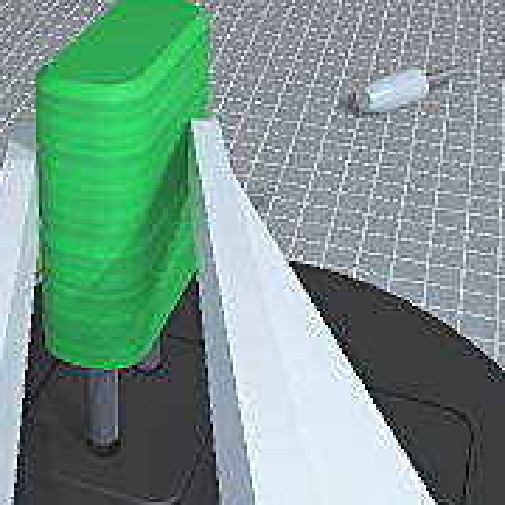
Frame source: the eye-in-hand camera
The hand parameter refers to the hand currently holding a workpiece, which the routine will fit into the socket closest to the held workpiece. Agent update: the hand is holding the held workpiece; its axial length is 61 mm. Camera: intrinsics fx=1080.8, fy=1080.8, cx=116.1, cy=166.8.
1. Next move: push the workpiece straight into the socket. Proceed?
No. Swing the workpiece's top 4° toward the camera, pivoting on its tip. Then push it straight in.
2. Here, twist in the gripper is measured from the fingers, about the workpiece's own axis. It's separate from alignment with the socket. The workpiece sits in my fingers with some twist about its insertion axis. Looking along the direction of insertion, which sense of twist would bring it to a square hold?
Counterclockwise
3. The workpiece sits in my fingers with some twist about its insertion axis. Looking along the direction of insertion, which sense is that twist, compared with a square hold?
Clockwise
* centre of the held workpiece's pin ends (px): (125, 398)
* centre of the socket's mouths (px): (125, 403)
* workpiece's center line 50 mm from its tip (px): (127, 114)
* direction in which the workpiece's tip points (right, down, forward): [0.00, 0.88, 0.48]
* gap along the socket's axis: 1 mm
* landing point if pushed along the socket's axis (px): (125, 403)
